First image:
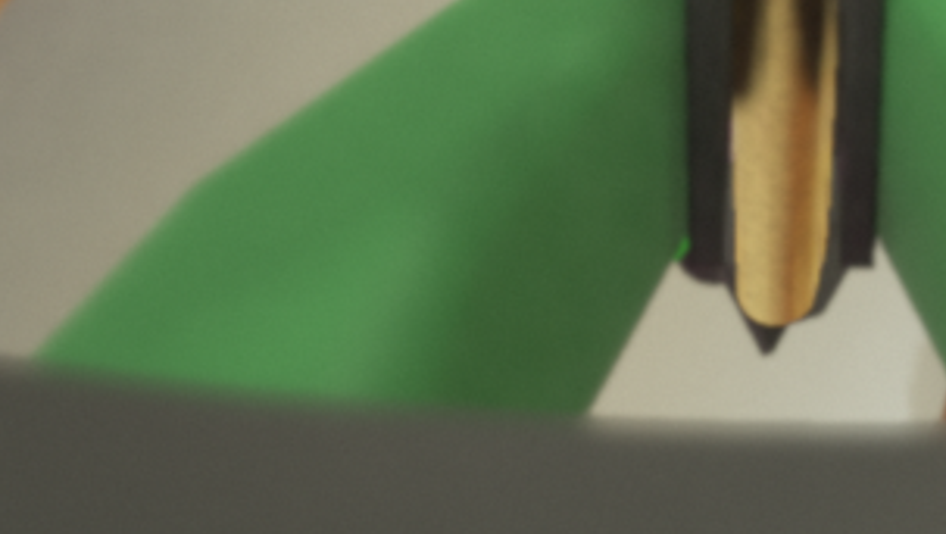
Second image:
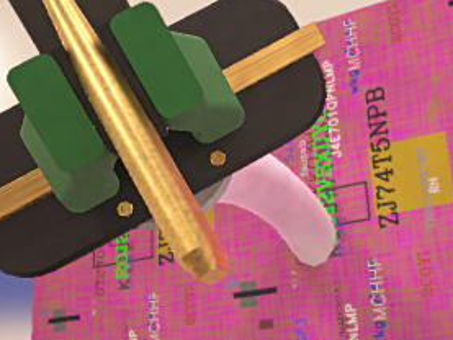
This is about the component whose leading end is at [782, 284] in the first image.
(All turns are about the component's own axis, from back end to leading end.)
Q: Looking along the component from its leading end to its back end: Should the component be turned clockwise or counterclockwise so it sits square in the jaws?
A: Clockwise
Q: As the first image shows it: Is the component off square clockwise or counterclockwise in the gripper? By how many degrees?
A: 11° clockwise
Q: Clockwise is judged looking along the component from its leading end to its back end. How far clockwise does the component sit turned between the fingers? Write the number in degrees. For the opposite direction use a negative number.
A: -11
